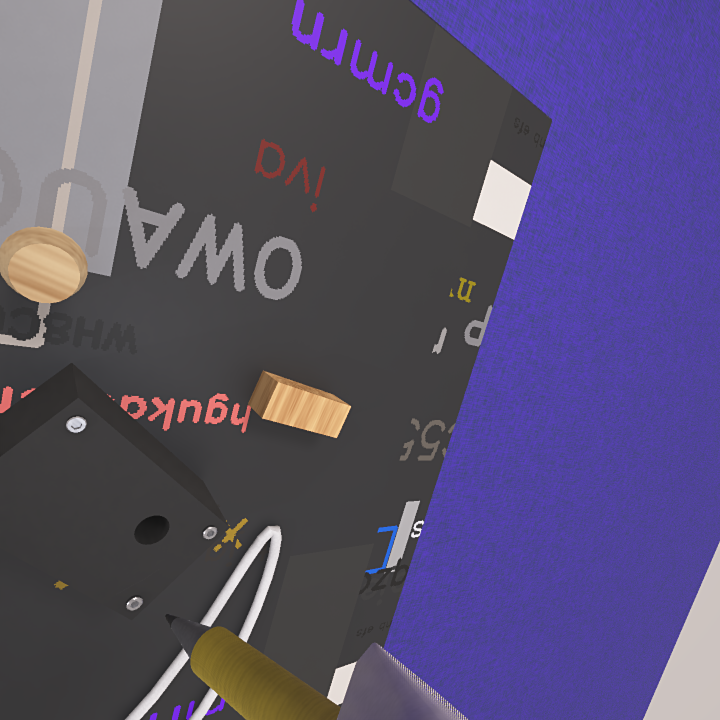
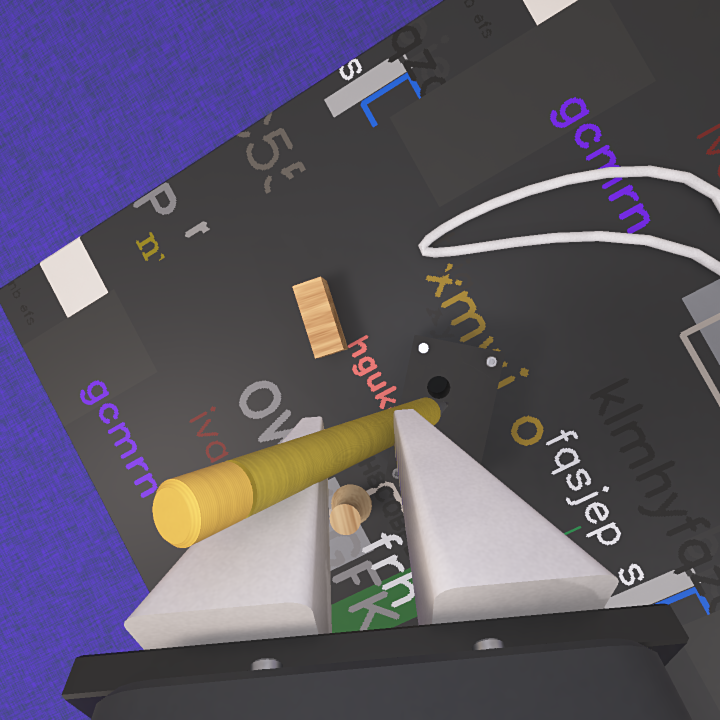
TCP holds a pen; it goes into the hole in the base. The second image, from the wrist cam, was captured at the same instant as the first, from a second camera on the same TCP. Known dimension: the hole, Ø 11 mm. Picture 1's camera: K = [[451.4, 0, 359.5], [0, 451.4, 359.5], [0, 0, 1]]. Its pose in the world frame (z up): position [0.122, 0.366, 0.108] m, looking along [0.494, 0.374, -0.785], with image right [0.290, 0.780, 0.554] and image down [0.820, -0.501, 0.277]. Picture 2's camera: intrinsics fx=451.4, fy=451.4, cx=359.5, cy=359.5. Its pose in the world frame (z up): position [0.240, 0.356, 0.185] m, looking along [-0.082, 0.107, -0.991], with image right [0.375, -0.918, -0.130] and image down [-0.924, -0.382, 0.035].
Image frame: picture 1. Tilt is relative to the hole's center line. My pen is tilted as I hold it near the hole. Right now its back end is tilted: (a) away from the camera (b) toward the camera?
b
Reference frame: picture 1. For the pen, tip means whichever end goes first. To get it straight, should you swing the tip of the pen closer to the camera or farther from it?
closer
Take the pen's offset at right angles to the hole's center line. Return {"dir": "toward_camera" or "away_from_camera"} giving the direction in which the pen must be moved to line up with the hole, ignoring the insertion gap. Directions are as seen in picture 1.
{"dir": "away_from_camera"}
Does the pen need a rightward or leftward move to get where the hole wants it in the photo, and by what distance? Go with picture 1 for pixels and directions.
Rightward, 3.1 mm
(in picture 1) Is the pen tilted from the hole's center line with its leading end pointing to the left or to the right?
left
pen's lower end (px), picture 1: (166, 615)
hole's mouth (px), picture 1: (152, 530)
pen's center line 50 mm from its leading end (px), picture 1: (283, 707)
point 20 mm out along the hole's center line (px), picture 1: (164, 568)
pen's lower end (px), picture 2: (447, 403)
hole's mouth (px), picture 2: (438, 387)
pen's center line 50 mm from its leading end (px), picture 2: (394, 425)
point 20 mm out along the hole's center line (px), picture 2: (440, 391)
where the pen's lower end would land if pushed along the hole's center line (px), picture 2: (442, 393)
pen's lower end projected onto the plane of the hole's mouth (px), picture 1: (141, 532)
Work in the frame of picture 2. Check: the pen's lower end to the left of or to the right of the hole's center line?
right
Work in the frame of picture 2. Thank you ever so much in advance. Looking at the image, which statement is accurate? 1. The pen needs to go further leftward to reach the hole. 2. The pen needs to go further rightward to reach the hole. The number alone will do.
1
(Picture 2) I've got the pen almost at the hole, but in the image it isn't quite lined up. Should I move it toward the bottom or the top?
top
